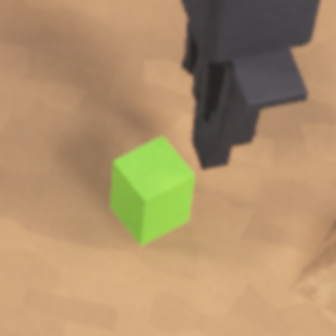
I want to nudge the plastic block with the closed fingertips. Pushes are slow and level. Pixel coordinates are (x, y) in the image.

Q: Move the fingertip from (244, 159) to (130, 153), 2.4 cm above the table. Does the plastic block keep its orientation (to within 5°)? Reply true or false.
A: false
